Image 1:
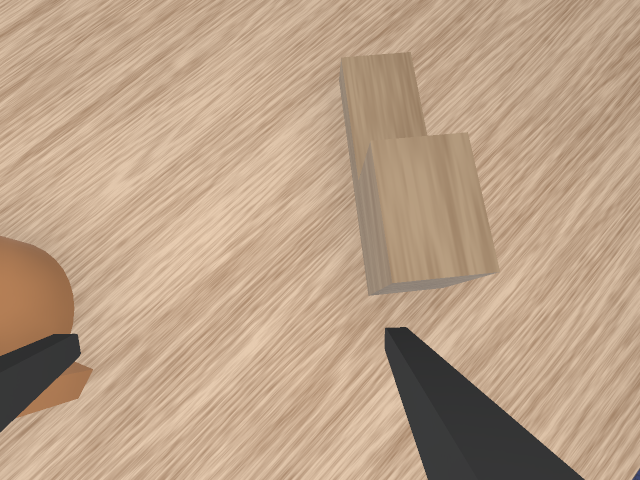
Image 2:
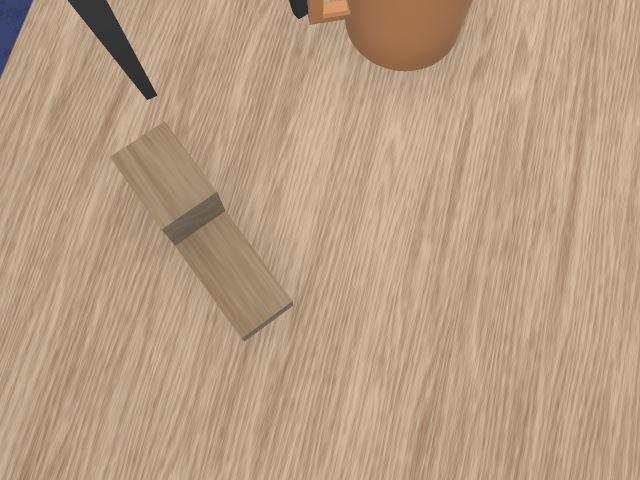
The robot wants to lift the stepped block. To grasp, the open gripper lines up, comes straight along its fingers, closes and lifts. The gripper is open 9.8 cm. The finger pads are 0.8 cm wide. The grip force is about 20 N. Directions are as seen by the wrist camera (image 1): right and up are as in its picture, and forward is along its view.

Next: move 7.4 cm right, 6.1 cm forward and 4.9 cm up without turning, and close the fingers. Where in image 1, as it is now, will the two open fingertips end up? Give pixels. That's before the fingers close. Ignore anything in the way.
(313, 208) and (508, 206)

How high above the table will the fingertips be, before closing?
1.1 cm

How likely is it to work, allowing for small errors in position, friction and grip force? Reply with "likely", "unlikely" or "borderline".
likely

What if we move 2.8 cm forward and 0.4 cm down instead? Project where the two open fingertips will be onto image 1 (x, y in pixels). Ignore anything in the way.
(129, 331) and (371, 327)

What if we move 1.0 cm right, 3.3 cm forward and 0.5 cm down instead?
(159, 330) and (393, 326)
